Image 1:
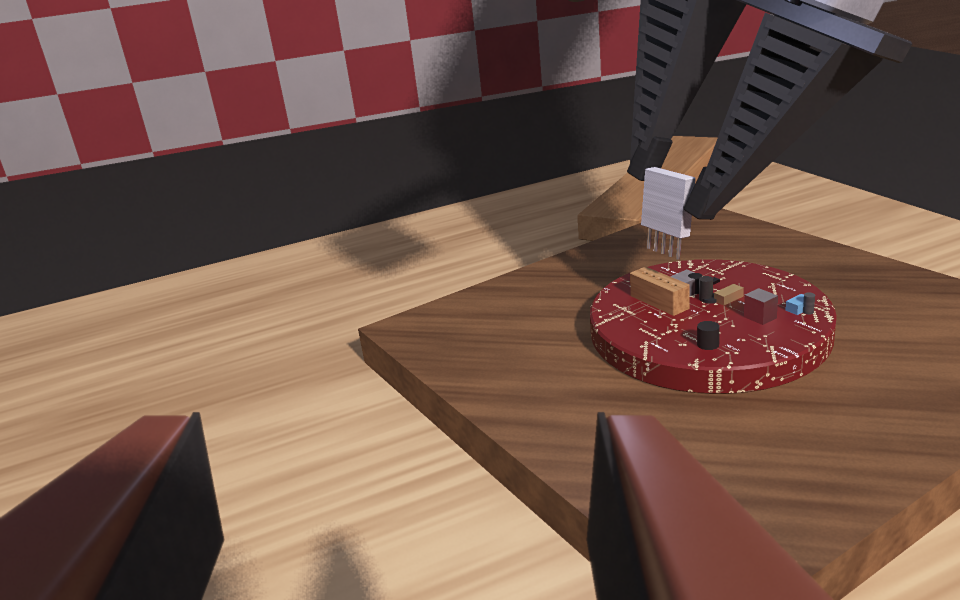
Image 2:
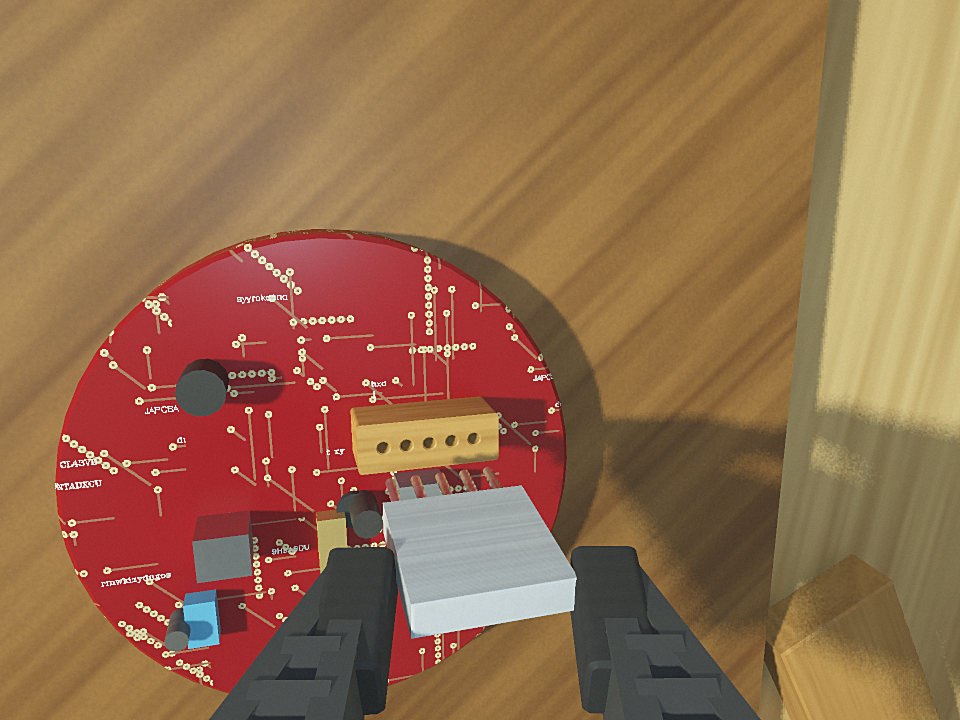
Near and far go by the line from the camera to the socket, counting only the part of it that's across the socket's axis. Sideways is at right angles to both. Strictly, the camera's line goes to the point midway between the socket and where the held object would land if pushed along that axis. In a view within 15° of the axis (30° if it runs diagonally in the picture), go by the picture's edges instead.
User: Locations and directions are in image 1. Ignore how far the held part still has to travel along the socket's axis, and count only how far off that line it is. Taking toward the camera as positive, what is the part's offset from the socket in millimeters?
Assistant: -0.7 mm

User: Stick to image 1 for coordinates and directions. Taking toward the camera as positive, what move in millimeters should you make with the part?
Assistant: 0.7 mm

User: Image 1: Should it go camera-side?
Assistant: Yes.

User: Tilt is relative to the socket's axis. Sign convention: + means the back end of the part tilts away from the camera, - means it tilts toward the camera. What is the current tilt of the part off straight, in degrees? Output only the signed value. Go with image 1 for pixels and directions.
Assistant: +5.6

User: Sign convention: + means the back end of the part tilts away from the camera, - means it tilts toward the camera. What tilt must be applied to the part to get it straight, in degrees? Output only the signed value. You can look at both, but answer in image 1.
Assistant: -5.6

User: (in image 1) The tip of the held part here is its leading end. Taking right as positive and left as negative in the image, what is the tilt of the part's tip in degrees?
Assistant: -5.2°

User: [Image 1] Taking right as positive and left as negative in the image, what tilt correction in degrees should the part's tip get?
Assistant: 5.2°

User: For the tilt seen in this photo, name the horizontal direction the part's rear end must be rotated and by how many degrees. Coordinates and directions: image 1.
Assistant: Left, 5.2°

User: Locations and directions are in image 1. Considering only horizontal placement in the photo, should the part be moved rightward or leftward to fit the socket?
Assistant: It should be moved leftward.
